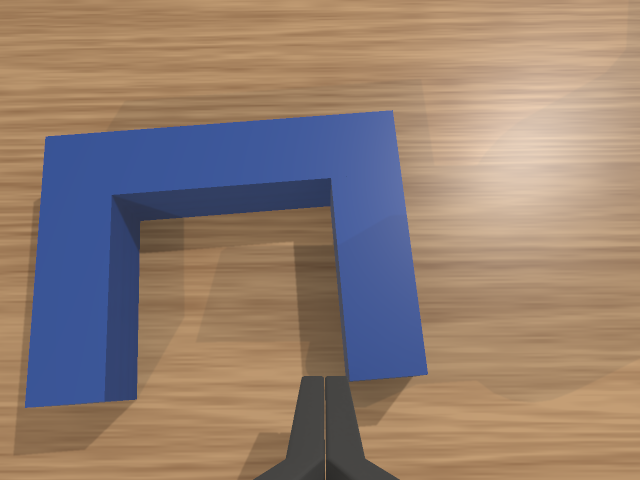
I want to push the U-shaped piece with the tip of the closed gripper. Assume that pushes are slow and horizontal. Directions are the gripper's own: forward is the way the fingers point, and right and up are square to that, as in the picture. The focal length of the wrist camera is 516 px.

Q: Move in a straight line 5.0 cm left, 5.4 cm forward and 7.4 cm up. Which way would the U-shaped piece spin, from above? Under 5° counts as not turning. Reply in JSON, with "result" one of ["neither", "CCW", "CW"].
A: {"result": "neither"}

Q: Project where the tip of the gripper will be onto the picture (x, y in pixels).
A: (139, 70)

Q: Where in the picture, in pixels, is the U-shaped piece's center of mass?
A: (230, 231)

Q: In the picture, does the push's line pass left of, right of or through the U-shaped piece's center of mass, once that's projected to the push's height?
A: Through it

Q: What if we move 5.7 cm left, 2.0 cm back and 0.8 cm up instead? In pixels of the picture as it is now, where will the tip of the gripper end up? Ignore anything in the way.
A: (17, 456)

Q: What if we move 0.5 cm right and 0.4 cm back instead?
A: (347, 427)
